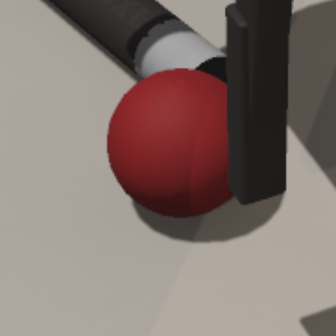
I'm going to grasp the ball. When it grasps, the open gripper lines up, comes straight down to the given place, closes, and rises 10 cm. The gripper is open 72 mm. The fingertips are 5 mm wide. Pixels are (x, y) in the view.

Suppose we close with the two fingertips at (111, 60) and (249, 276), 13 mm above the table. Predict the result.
It's held firmly, and lifts cleanly.
